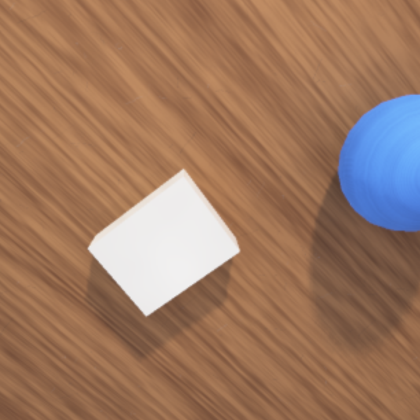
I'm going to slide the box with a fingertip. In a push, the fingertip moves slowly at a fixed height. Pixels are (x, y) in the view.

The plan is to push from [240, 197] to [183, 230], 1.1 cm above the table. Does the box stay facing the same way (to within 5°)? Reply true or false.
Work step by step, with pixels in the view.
In the view, it goes mostly left.
The center of mass is at [164, 243].
The push's line passes through the center of mass.
Pushing left, through the center of mass, slides it with almost no turn.
Answer: true
